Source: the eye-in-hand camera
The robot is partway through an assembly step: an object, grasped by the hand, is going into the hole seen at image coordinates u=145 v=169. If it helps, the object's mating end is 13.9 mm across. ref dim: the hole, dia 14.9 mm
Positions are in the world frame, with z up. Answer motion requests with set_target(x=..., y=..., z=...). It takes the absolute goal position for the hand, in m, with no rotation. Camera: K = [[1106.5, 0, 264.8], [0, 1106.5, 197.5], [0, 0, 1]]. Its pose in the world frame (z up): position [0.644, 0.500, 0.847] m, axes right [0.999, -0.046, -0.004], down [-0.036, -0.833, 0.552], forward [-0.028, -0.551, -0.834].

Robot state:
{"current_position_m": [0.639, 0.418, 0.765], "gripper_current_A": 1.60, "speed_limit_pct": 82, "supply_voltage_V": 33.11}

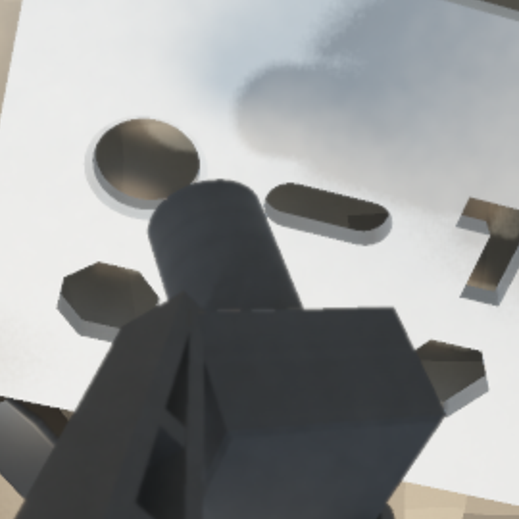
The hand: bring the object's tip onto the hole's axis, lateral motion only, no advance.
set_target(x=0.629, y=0.412, z=0.765)
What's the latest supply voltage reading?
33.11 V
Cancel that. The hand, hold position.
set_target(x=0.639, y=0.418, z=0.765)
